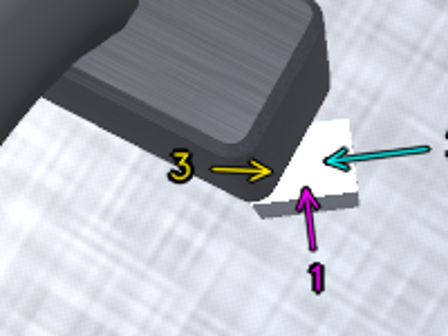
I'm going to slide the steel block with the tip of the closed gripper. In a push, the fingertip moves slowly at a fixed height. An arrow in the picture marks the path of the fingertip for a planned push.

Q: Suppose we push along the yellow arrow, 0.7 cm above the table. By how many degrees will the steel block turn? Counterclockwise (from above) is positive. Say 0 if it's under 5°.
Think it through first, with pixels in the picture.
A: The push goes from (212, 169) to (269, 171).
In the picture, it goes mostly right.
The center of mass is at (303, 170). Projected to the push's height, it's at (304, 175).
The push's line passes through the center of mass.
Pushing right, through the center of mass, slides it with almost no turn.
Answer: 0
